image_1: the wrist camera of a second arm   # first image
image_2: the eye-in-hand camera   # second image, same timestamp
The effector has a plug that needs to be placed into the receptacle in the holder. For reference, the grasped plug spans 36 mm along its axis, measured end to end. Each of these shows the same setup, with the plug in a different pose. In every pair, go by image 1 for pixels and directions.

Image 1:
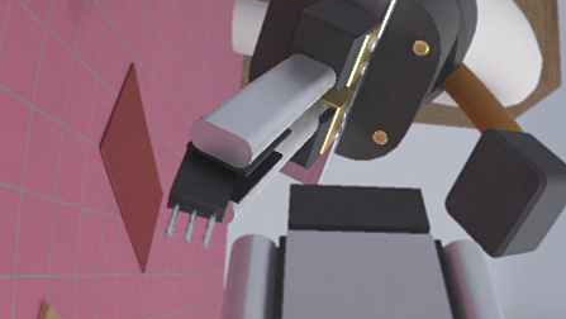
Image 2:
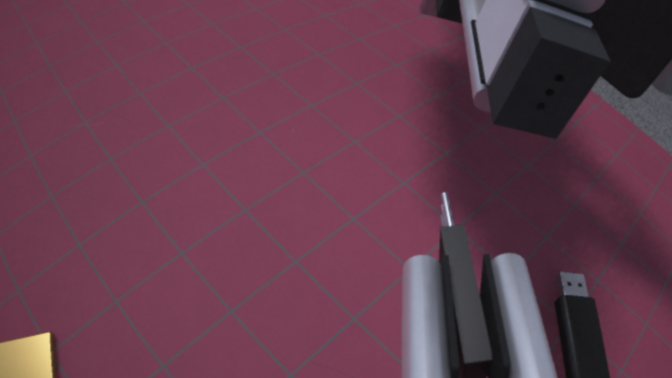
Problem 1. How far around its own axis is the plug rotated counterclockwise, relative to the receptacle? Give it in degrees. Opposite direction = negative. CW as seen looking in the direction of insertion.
16

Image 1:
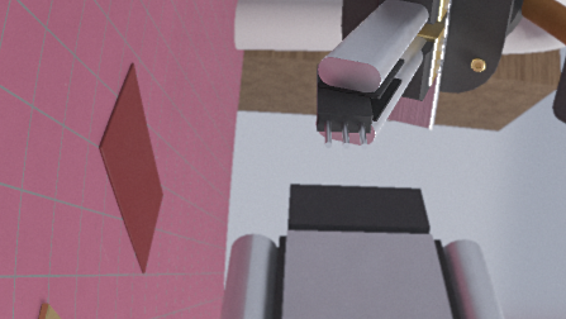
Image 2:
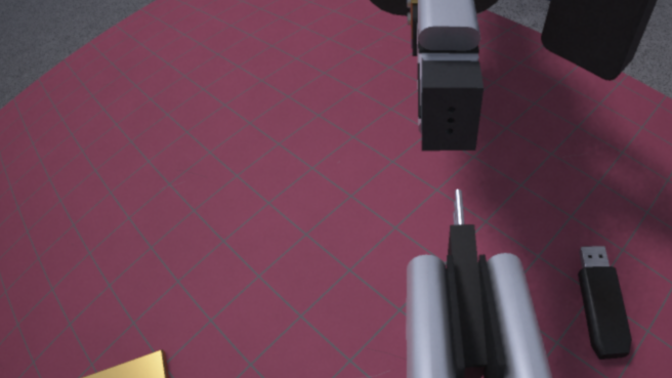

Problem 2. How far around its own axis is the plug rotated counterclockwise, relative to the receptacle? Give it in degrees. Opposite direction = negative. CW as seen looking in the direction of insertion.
0

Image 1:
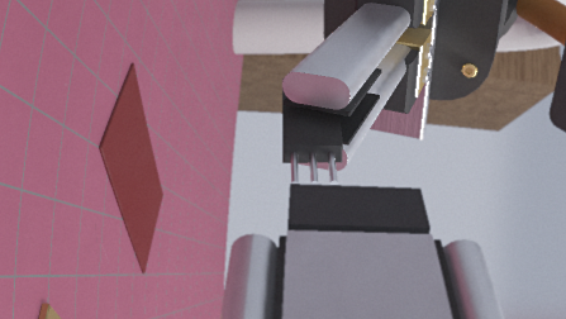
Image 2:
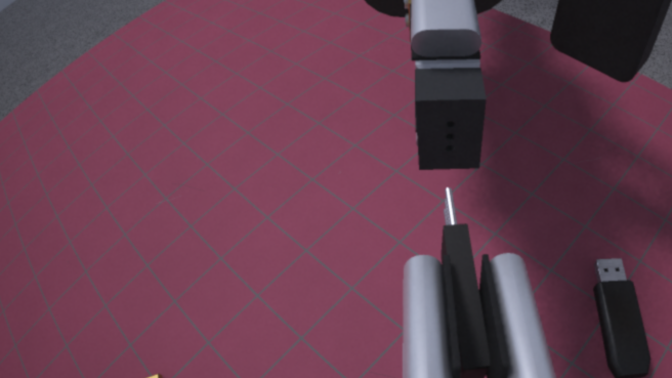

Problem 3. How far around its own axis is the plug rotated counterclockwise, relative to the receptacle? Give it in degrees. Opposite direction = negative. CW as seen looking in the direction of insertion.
-2

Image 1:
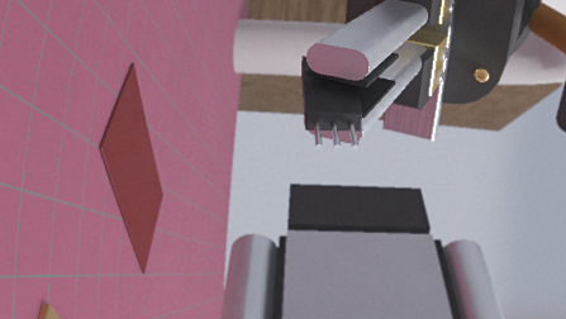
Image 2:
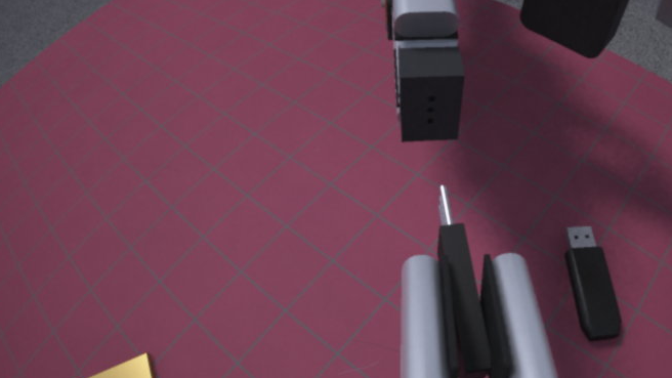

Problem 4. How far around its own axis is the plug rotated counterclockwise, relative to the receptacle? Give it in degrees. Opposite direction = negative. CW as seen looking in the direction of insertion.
0

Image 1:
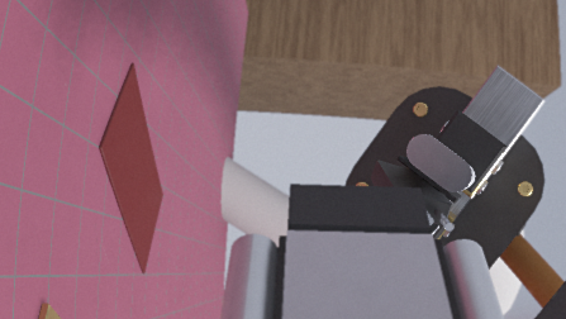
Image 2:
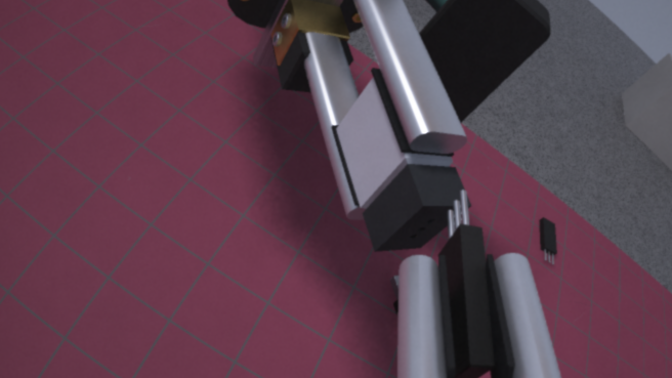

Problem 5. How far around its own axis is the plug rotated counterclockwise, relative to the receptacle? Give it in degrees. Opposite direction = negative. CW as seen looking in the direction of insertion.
14

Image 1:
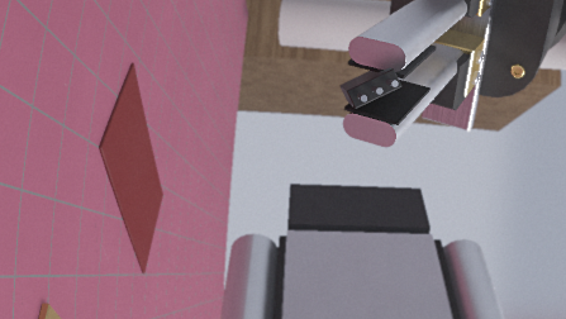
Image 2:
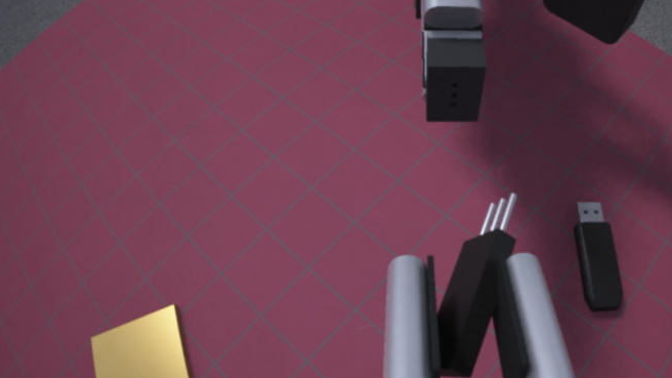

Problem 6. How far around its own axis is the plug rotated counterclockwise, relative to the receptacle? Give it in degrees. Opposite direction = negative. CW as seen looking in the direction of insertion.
-29
